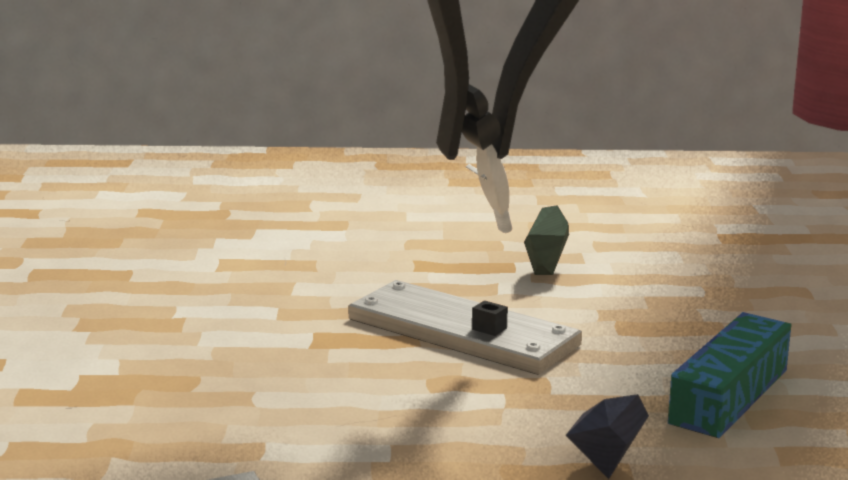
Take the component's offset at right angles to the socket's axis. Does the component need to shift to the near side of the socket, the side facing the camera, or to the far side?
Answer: near
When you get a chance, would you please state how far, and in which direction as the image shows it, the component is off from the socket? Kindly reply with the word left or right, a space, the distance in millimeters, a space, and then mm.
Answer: right 4 mm
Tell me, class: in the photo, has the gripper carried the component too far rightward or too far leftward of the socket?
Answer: It has carried it too far rightward.
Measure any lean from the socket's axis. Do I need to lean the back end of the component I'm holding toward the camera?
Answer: No.
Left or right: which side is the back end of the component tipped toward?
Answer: Left
